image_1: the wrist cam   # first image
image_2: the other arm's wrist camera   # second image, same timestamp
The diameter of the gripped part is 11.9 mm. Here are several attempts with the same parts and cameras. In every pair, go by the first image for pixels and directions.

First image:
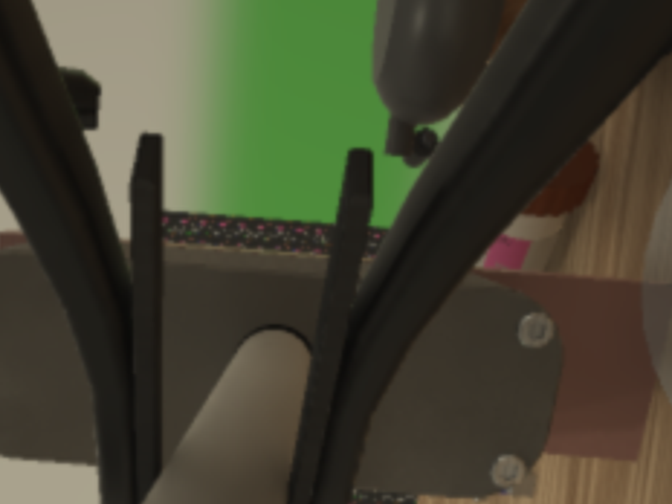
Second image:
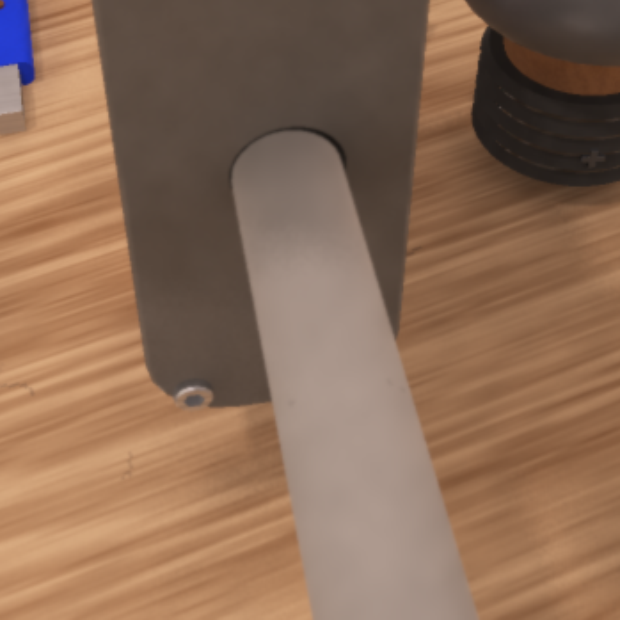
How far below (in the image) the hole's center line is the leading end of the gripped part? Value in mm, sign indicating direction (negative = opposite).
0.2
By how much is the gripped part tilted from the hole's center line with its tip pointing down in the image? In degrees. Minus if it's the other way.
-1
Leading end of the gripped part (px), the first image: (272, 369)

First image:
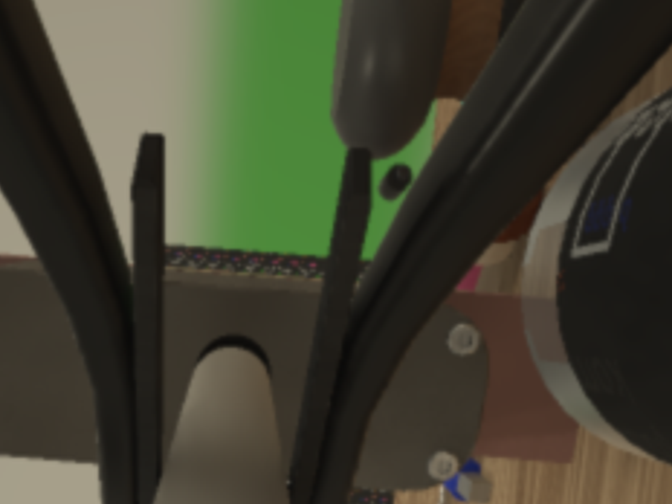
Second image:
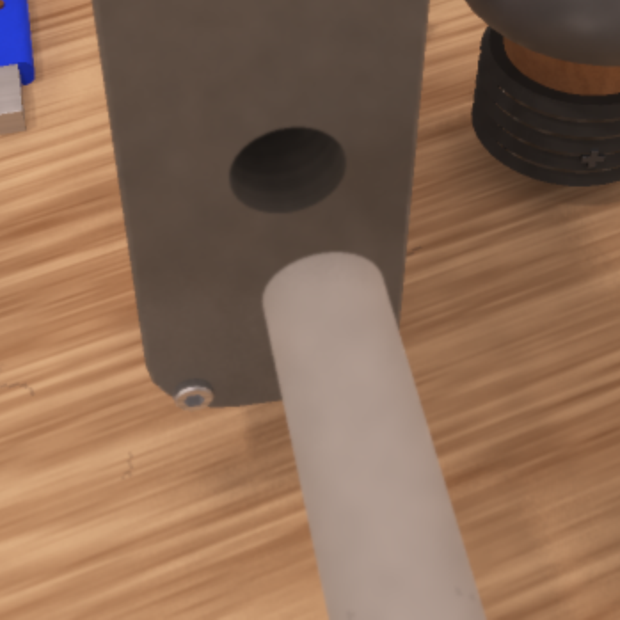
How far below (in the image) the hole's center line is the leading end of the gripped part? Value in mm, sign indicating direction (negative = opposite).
-0.3
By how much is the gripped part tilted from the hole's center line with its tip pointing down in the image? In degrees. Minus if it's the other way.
0
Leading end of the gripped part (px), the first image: (230, 387)

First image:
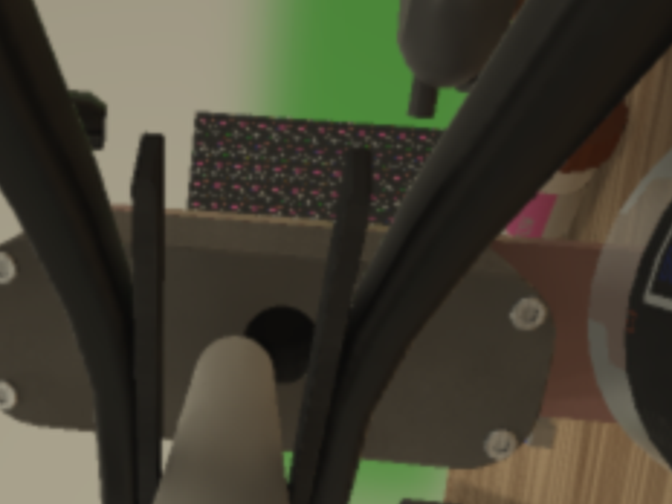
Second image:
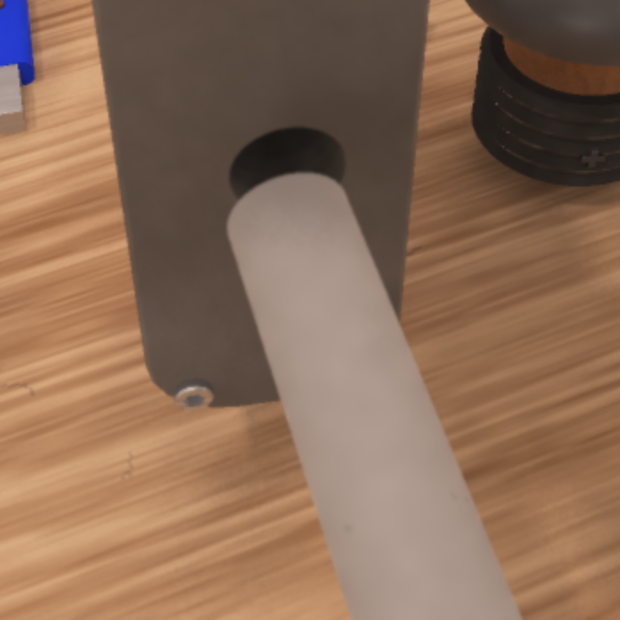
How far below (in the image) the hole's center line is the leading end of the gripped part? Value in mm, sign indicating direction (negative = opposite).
1.9
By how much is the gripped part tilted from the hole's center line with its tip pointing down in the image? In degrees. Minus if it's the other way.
5
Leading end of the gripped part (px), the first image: (234, 376)
